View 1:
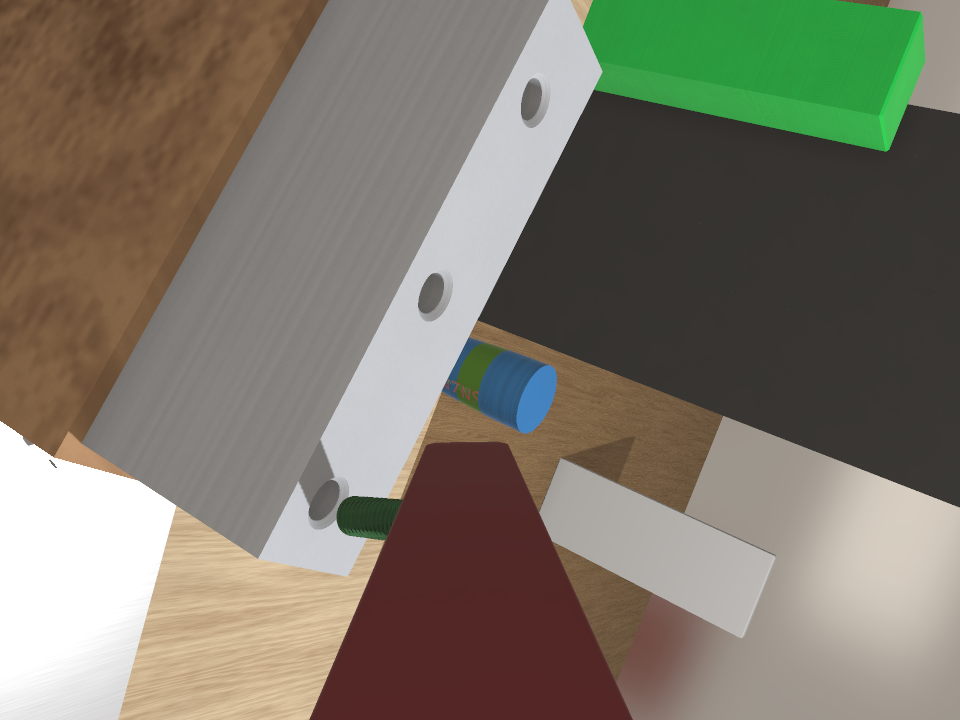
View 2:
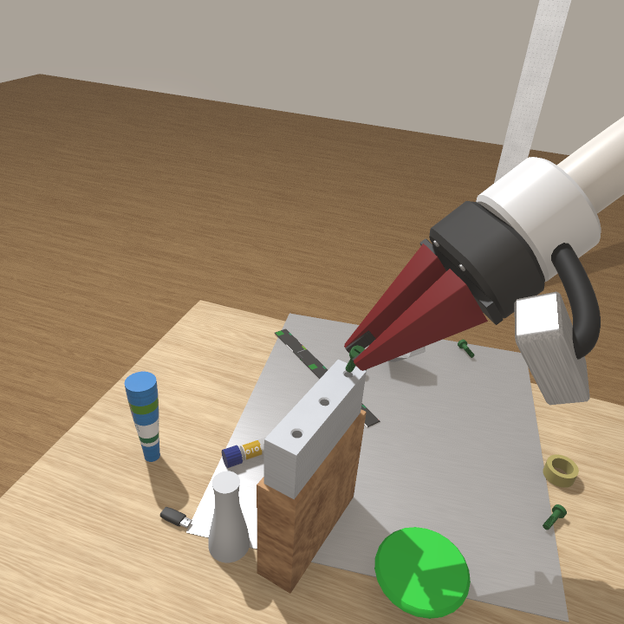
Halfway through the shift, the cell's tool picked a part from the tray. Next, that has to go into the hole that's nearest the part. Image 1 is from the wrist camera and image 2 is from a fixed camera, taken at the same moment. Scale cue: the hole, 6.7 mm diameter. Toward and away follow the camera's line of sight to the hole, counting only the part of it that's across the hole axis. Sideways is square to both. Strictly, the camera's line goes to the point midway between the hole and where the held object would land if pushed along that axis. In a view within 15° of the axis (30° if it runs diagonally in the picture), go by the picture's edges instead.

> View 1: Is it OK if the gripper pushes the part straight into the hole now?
Not yet. Swing the part's tail end 14 degrees toward the bottom of the picture and 22 degrees further from the camera, pivoting on its tip. Then push it straight in.

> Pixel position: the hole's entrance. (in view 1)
(329, 503)

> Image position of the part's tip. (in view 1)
(351, 515)

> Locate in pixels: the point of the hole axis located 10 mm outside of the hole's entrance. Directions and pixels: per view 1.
(378, 531)

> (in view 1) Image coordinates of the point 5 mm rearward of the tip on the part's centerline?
(372, 517)

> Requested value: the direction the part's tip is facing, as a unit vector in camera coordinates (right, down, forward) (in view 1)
[-0.72, 0.06, 0.69]

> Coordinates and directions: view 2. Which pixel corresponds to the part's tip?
(349, 368)

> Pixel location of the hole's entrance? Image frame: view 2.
(348, 373)

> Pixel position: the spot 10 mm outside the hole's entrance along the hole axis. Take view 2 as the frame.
(350, 363)

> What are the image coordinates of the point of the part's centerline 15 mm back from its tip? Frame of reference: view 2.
(354, 360)

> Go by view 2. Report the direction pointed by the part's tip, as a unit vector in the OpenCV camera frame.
[-0.20, 0.49, 0.85]

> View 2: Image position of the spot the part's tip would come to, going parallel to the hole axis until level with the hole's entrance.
(348, 373)

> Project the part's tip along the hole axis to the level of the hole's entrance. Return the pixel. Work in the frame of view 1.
(329, 503)

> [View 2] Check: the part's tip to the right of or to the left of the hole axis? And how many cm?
0.0 cm
